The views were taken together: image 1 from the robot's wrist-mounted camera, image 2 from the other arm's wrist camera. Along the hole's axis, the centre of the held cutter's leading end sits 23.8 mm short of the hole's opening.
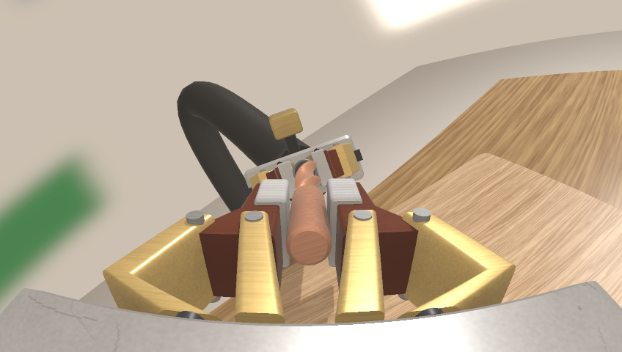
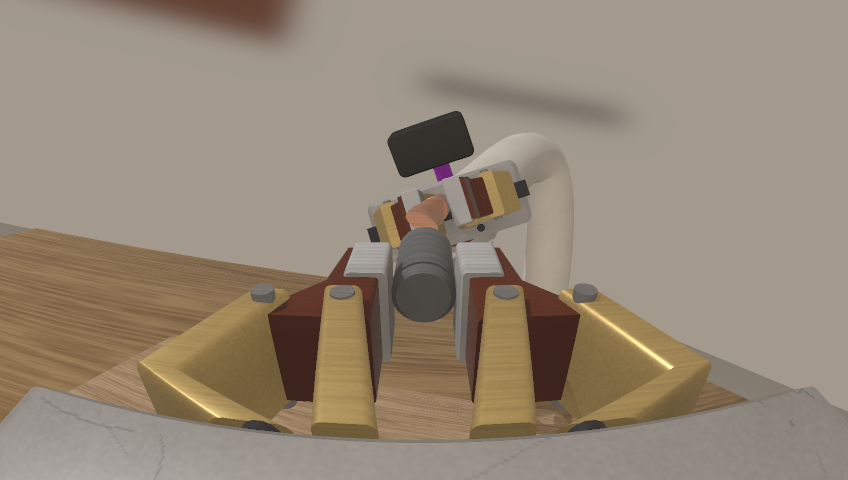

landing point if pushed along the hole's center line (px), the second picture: [419, 251]
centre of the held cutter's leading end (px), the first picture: [307, 169]
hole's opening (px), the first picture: [305, 171]
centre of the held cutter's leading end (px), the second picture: [421, 222]

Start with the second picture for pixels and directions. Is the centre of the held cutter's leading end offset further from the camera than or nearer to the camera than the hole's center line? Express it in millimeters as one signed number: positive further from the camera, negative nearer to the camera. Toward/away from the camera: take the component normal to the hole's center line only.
0

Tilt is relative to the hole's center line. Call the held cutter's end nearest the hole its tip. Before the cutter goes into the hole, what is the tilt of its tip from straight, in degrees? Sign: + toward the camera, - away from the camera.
+13°
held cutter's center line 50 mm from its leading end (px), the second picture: [434, 210]
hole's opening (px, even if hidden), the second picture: [425, 251]
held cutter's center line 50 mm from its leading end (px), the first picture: [308, 201]
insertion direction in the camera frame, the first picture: [-0.02, 0.00, 1.00]

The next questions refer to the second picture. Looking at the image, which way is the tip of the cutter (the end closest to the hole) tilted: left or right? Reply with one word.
left
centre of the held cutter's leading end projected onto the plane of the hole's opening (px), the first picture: [307, 170]
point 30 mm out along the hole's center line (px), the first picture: [305, 170]

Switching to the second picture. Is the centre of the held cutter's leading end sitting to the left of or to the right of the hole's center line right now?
left
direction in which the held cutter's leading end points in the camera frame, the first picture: [-0.01, -0.25, 0.97]
